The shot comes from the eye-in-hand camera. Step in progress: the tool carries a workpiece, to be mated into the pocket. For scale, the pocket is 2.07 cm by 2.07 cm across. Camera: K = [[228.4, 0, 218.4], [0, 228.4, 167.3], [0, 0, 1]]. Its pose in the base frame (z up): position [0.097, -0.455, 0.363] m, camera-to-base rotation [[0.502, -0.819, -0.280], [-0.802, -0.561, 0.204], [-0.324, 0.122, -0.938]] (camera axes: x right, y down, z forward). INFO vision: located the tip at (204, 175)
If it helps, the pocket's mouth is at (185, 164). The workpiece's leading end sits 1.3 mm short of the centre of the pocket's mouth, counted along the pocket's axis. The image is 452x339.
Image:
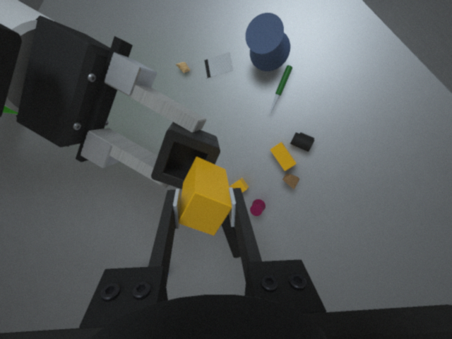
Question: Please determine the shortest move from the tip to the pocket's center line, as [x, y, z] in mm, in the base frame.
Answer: [0.6, 11.9, 5.9]
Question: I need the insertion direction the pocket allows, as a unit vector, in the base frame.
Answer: [0.00, 0.45, -0.90]
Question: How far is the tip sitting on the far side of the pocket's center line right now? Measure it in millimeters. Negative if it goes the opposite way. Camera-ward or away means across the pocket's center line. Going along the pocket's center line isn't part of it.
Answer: 5.9
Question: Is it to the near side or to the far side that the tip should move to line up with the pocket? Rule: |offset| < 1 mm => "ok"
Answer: near side
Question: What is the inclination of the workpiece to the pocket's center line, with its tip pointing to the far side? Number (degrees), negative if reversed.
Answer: -5
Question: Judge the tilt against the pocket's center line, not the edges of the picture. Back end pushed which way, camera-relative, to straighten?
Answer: Toward the camera.
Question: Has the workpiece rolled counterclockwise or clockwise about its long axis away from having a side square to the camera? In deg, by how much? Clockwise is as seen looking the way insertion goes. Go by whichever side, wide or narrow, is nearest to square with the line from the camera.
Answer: 27° clockwise
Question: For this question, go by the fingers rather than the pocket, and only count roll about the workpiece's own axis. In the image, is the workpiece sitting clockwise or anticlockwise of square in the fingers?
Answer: clockwise
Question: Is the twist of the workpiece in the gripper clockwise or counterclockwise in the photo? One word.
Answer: clockwise
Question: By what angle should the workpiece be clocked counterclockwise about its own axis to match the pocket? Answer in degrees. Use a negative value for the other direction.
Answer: 4
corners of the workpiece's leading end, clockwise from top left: (196, 157), (224, 169), (210, 192), (184, 181)
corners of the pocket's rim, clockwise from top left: (174, 142), (207, 154), (195, 184), (163, 173)
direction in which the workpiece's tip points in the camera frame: [-0.07, -0.44, 0.89]
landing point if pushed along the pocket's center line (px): (204, 174)
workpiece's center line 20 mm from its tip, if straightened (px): (204, 190)
